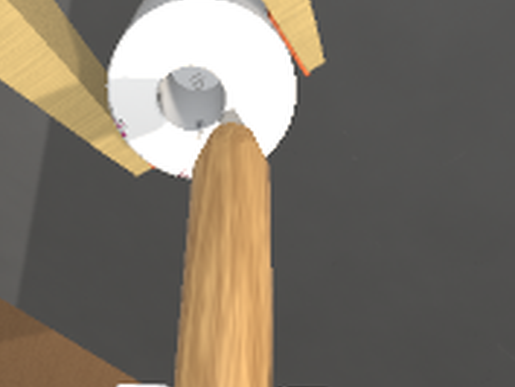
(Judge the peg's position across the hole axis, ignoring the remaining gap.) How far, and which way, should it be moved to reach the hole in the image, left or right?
9 mm left

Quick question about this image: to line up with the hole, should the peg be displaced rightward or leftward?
It should be displaced leftward.

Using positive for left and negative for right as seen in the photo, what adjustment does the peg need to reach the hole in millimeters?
+9 mm

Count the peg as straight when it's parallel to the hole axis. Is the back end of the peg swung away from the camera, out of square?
Yes
